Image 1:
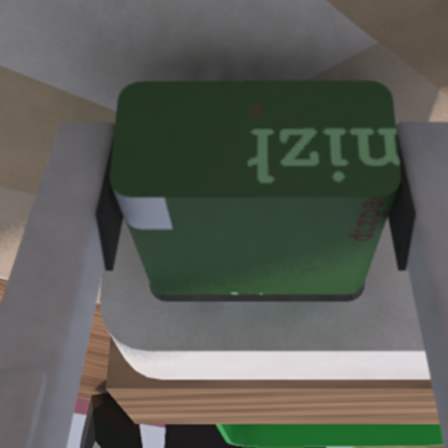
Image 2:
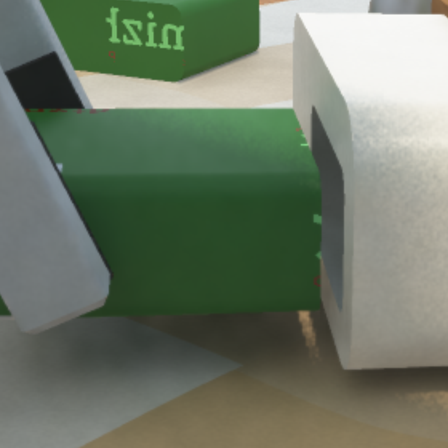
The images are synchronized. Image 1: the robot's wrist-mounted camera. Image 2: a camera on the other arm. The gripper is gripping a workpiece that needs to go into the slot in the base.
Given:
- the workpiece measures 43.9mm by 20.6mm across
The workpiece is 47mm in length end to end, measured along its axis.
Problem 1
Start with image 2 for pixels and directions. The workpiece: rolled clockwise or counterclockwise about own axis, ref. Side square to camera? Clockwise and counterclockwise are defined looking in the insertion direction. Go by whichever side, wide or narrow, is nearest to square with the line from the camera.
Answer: Clockwise
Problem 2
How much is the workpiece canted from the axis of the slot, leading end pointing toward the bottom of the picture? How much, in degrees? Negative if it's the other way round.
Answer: 0
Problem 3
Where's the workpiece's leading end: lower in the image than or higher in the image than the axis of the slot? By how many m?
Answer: 0.0001 m lower
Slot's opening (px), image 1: (257, 252)
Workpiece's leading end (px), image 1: (256, 246)
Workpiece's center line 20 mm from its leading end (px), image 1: (256, 207)
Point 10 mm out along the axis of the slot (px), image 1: (257, 234)
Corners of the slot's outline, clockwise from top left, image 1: (154, 205), (359, 205), (366, 301), (147, 301)
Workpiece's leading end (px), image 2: (304, 203)
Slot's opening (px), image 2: (325, 202)
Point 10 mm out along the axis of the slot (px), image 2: (260, 203)
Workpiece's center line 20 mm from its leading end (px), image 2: (172, 205)
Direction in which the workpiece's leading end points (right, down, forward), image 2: [0.98, -0.04, 0.19]
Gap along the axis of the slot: 0.0032 m
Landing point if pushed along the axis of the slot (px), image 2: (325, 202)
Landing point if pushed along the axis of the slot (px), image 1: (256, 251)
